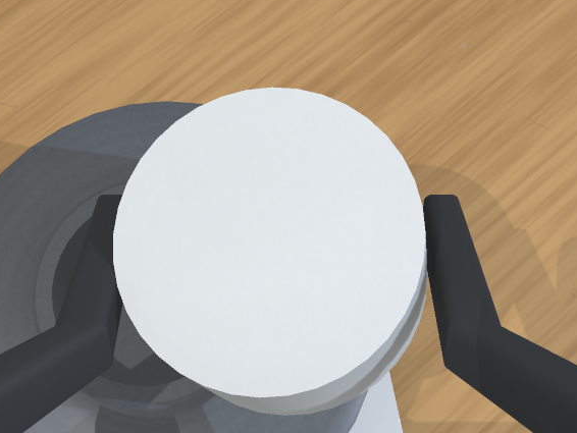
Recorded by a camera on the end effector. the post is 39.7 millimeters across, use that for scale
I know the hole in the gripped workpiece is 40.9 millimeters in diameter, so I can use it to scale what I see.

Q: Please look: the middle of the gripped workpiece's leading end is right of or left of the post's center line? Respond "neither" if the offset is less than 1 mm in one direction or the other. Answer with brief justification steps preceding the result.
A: Bottom at (289, 272), post at (147, 287)
Gap along the axis ≈ 9.5 mm
Pushed straight on, it lands at (289, 285)
Its miss has a component of 141.2 px right
Scale that way ≈ 5.87 px/mm
Offset = 141.2 / 5.87 = 24.1 mm
Answer: Right
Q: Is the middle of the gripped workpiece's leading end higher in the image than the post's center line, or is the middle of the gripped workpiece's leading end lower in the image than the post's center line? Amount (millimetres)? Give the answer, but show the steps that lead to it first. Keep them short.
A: Bottom at (289, 272), post at (147, 287)
Gap along the axis ≈ 9.5 mm
Pushed straight on, it lands at (289, 285)
Its miss has a component of 2.0 px up in the image
Scale that way ≈ 5.86 px/mm
Offset = 2.0 / 5.86 = 0.3 mm
Answer: Higher, 0.3 mm
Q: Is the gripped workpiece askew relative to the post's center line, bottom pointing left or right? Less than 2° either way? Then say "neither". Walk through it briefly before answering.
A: Bottom at (289, 272)
20 mm back along its center line: (271, 242)
If it were straight, that would be at (290, 241)
The difference has a component of 19.1 px left
At about 6.91 px/mm, that's 19.1 / 6.91 = 2.8 mm
Its back end leans asin(2.8 / 20) = 8° that way, so its bottom points right
Answer: Right
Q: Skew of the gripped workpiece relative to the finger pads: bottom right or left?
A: Right
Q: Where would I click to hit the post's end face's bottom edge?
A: (142, 403)
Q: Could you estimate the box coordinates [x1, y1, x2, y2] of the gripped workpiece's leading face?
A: [156, 144, 426, 415]
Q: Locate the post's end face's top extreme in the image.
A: (153, 180)
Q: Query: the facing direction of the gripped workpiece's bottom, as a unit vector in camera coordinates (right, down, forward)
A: [0.14, 0.39, 0.91]
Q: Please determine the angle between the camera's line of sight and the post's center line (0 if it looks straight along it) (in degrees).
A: 14°
